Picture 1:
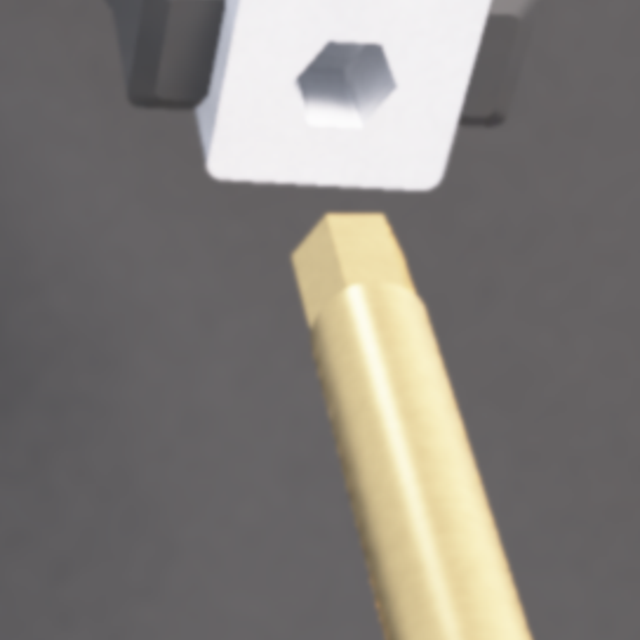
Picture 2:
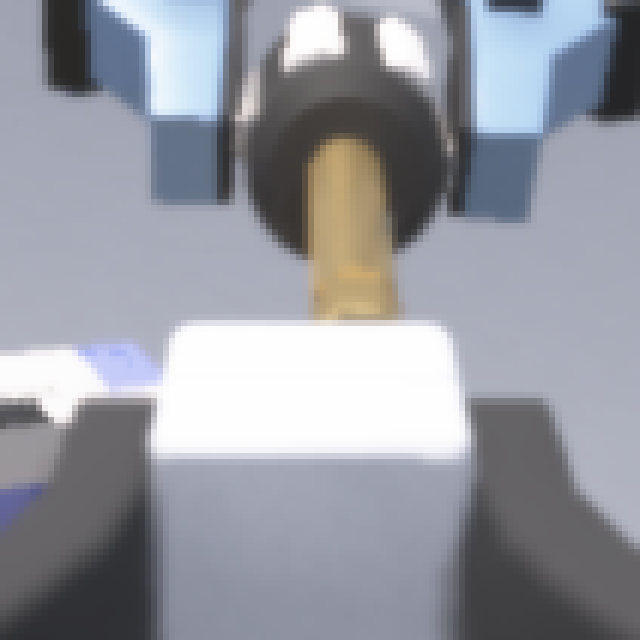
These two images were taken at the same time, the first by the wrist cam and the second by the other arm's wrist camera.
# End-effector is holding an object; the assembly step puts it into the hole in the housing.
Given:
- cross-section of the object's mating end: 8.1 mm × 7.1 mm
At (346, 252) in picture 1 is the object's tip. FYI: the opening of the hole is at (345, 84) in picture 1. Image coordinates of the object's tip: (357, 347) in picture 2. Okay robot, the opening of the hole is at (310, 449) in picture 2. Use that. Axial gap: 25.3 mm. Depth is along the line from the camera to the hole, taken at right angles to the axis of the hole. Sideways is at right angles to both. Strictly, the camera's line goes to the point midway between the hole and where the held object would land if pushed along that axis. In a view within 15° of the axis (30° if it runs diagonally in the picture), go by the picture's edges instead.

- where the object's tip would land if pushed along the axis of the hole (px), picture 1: (297, 82)
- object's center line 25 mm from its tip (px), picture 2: (352, 268)
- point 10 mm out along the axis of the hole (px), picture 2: (310, 405)
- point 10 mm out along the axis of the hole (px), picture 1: (365, 147)
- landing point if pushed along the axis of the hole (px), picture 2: (364, 451)
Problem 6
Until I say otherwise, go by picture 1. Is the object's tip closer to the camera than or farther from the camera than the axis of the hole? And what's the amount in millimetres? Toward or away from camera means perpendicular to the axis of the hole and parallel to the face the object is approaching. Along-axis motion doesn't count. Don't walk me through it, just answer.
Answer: 2 mm closer
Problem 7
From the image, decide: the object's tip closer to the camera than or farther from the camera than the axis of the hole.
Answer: closer
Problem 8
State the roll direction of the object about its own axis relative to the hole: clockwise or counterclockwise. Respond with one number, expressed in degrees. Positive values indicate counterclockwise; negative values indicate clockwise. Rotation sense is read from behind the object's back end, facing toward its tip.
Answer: 3
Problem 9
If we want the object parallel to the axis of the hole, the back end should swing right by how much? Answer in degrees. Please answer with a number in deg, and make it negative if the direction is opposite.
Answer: 0
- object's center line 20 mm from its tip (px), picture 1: (392, 416)
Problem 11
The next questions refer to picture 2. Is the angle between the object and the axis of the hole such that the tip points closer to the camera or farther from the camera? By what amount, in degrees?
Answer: 0°
